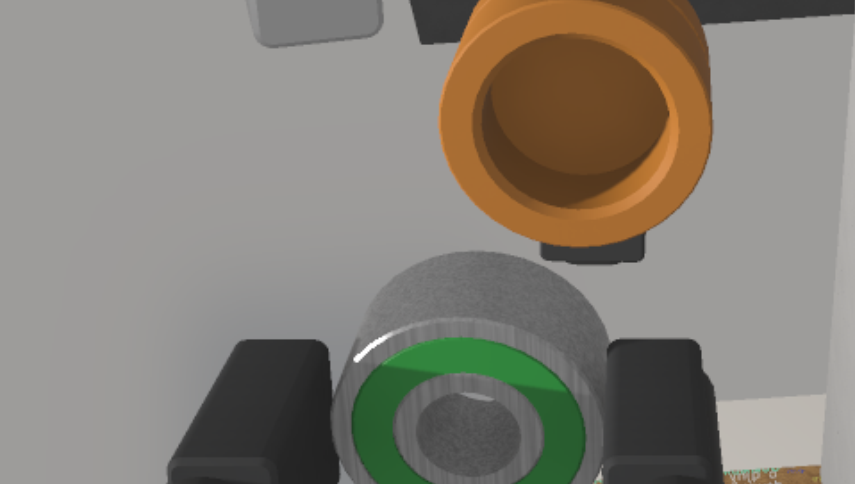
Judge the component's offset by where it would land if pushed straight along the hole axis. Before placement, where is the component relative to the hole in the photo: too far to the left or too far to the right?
It's too far to the left.
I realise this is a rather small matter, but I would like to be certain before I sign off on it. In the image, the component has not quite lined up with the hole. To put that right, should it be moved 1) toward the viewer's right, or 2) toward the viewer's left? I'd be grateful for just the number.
1
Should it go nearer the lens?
Yes
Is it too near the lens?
No
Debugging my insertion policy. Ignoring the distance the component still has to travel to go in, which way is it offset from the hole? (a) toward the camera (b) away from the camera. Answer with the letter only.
b
